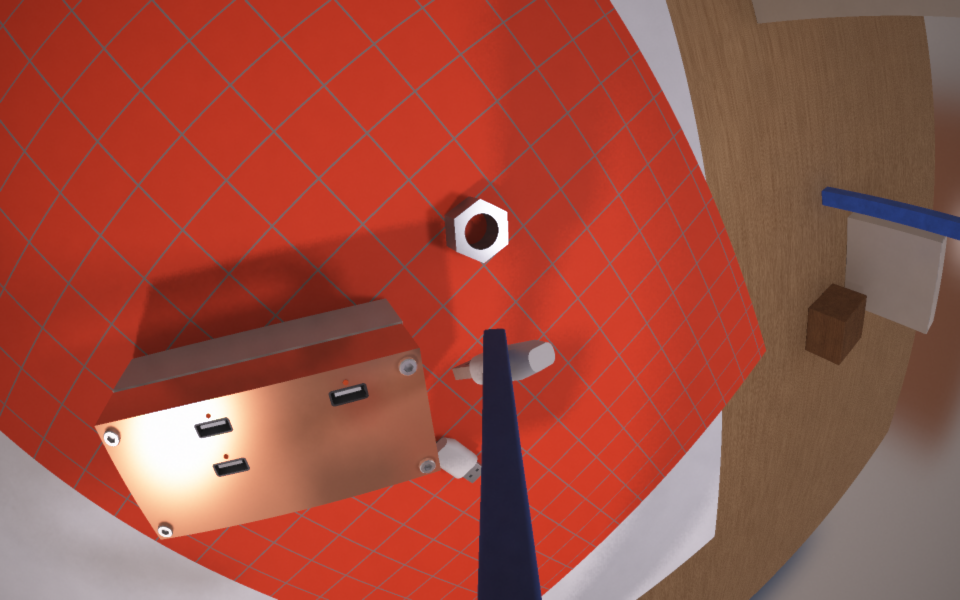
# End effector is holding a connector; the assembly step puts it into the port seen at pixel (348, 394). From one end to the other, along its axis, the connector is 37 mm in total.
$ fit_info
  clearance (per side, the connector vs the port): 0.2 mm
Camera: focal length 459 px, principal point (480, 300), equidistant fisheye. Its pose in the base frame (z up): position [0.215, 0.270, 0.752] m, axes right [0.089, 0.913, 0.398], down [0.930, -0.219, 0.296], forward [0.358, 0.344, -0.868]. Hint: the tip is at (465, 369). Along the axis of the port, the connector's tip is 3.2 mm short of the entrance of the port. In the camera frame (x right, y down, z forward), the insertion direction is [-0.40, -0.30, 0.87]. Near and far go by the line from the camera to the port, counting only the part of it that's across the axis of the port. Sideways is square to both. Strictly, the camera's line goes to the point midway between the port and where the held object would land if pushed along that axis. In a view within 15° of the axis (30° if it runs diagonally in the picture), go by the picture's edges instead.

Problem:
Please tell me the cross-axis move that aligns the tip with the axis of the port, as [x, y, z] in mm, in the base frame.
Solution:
[-0.4, -42.9, 0.0]
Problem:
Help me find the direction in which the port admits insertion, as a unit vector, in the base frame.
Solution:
[0.00, 0.00, -1.00]
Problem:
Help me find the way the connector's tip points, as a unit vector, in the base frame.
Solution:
[0.39, -0.41, -0.83]
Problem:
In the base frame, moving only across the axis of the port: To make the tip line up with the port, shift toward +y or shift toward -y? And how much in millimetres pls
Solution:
-y, 42.9 mm
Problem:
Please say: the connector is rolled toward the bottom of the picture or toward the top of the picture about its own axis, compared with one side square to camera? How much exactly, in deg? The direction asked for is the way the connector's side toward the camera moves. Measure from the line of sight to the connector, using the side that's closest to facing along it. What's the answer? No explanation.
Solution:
down, 12.8 degrees
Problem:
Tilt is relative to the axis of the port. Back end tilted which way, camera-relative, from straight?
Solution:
Toward the camera.
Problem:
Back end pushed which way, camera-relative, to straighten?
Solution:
Away from the camera.
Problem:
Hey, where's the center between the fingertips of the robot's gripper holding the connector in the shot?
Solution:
(496, 361)
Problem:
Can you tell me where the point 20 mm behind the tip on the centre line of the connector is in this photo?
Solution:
(503, 363)
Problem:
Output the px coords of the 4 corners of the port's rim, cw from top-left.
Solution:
(330, 393), (364, 384), (366, 396), (333, 404)
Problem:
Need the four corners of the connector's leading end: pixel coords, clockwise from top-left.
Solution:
(451, 368), (474, 358), (478, 369), (455, 380)
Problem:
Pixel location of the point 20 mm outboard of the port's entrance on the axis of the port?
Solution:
(358, 425)
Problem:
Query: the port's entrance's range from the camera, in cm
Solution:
16.4 cm
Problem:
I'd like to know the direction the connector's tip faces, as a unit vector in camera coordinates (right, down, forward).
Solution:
[-0.67, 0.21, 0.72]
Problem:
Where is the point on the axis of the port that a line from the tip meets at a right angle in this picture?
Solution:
(350, 399)
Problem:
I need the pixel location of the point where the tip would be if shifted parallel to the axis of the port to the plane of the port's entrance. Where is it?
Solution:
(462, 365)
